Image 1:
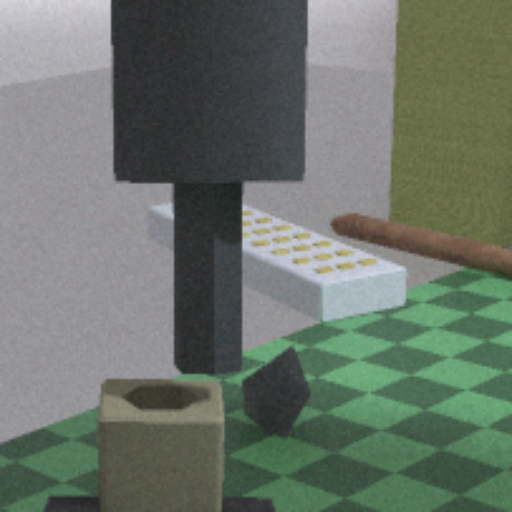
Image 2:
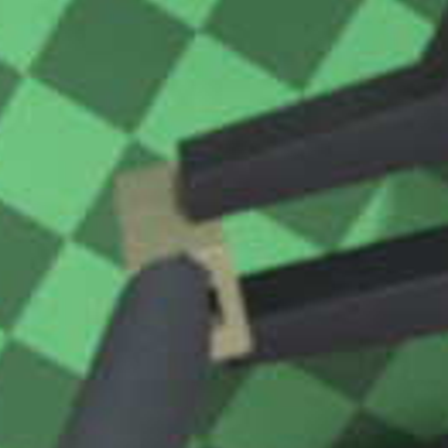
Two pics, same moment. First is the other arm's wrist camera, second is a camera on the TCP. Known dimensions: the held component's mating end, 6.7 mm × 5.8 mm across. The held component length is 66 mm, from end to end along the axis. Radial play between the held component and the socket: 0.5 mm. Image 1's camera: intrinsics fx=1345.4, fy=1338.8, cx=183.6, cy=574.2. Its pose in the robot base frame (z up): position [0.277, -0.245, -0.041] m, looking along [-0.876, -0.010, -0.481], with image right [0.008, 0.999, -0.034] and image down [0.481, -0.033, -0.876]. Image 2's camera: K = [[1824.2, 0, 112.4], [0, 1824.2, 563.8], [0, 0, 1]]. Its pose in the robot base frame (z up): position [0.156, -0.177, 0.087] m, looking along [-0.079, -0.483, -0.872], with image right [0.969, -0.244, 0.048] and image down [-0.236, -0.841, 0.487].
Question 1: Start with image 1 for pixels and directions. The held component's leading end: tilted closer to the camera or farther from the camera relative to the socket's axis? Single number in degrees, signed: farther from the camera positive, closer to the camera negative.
-11
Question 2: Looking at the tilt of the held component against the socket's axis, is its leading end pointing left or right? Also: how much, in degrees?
1° right
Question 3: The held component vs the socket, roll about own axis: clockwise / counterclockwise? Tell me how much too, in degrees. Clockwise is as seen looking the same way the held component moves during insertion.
21° clockwise
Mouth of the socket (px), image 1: (161, 397)
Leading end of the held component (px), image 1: (207, 370)
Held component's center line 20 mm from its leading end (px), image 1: (207, 151)
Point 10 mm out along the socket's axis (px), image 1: (162, 296)
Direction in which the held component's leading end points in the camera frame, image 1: [0.01, 0.96, 0.29]
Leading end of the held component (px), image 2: (181, 281)
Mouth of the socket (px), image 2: (189, 313)
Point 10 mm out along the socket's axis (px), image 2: (196, 346)
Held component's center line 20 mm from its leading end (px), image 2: (153, 362)
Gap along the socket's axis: 3 mm
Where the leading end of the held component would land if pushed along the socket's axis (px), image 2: (179, 272)
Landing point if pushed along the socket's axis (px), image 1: (207, 398)
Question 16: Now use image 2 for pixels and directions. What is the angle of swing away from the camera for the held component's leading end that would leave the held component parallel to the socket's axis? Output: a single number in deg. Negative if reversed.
2
